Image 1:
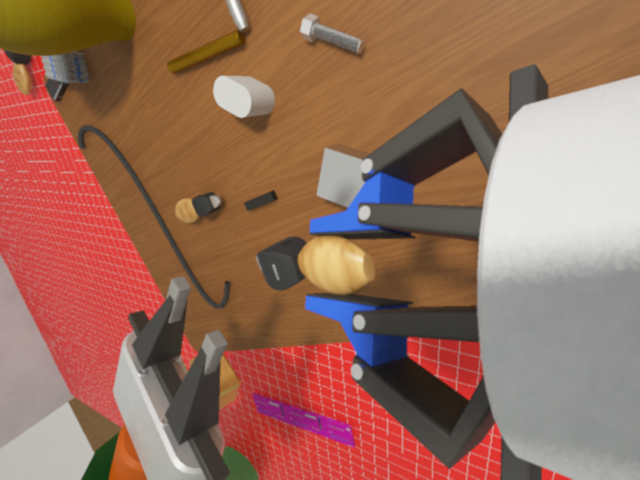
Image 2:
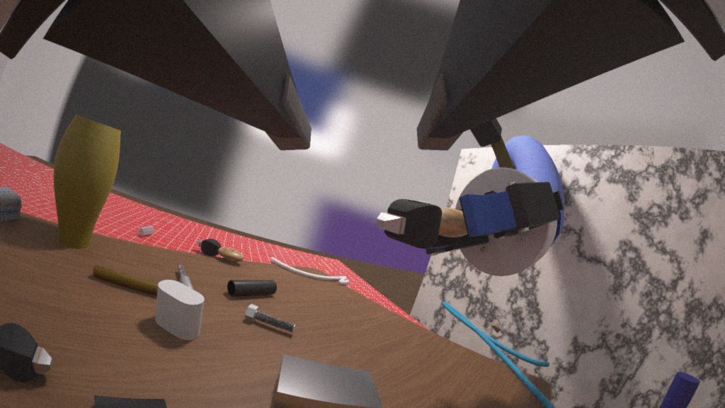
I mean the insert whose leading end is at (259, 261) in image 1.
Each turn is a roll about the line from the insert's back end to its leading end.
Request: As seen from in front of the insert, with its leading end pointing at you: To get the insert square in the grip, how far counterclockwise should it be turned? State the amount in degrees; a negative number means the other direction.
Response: +27.2
